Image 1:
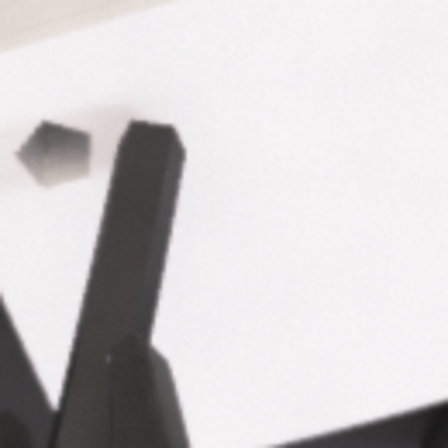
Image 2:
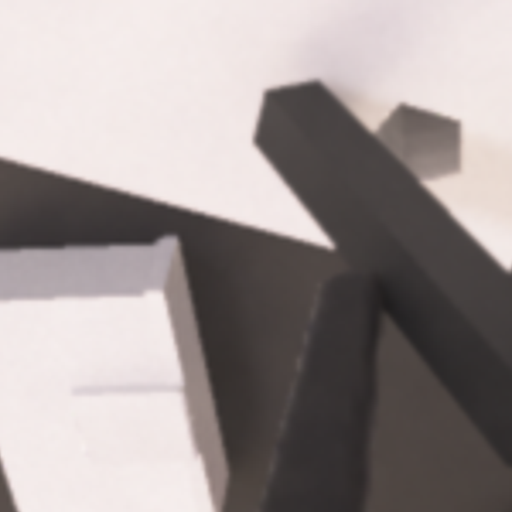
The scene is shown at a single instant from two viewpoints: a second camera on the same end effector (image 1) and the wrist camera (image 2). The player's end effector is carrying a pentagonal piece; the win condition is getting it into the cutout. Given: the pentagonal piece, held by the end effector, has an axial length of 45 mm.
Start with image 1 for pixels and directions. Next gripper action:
Swing the pentagonal piece's tail end 14° right and 25° closer to the camera, pivoting on its tip. Turn it 18° clockwise, as seen from its tail end. Shift the pentagonal piece 10 mm left and 2 mm farther from the camera. Then slide it straight in.
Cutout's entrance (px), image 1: (56, 155)
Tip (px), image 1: (152, 140)
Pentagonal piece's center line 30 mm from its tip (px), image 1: (94, 412)
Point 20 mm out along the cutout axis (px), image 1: (53, 267)
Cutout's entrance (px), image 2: (417, 145)
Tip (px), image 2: (294, 119)
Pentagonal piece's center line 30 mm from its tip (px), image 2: (451, 297)
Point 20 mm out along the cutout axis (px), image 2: (407, 321)
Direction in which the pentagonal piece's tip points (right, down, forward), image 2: [-0.43, -0.31, 0.85]
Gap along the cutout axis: 2 mm
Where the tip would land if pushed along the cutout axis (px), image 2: (296, 106)
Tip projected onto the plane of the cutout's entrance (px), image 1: (151, 132)

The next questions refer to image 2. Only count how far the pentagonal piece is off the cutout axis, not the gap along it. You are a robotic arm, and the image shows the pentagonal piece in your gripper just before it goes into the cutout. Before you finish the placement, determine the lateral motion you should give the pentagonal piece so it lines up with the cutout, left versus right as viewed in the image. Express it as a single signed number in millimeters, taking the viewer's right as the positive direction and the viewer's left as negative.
+10 mm

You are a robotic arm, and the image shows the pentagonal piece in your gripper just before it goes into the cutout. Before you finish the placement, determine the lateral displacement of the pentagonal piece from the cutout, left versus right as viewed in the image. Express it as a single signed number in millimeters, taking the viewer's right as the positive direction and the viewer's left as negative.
-10 mm
